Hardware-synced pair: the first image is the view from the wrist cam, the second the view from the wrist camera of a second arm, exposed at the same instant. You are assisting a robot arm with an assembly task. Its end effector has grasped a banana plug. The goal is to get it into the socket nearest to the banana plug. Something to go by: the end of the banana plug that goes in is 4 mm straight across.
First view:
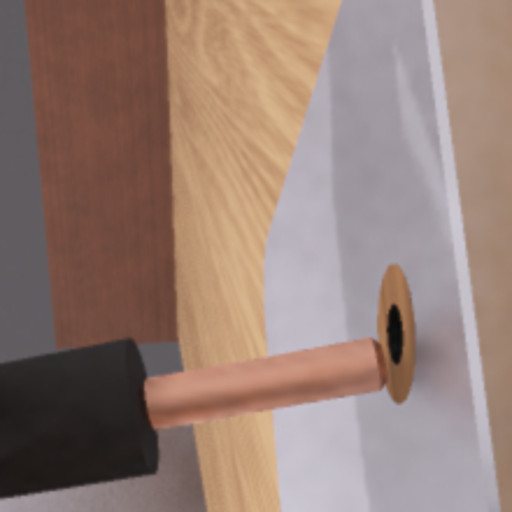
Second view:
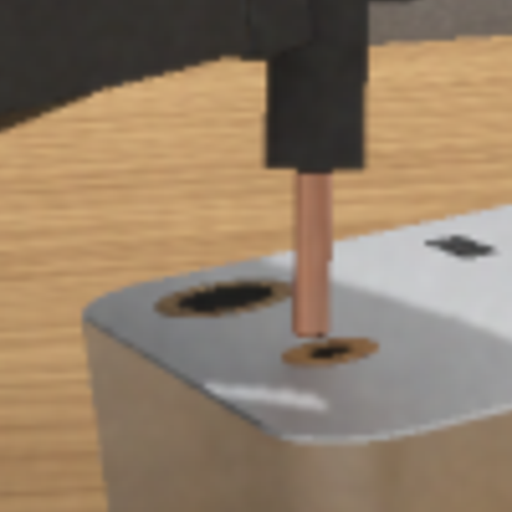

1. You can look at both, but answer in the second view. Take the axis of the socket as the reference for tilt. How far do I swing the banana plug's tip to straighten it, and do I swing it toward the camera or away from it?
9°, away from the camera
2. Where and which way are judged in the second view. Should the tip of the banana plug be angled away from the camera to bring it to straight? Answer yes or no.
yes
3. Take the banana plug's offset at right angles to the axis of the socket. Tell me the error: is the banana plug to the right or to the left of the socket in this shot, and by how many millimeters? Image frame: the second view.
To the left, 1.8 millimeters
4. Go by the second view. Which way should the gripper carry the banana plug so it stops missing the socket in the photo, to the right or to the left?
It should carry it to the right.
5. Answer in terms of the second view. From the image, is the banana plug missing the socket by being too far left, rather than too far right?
Yes
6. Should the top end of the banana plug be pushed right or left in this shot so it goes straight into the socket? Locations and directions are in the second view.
Left.
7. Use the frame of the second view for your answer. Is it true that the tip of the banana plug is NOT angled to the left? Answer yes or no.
no
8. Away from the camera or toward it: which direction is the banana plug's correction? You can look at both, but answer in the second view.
Toward the camera.
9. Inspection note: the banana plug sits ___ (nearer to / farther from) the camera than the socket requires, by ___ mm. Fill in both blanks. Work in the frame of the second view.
Farther from, 1.8 mm
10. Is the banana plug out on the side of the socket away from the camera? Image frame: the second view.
Yes
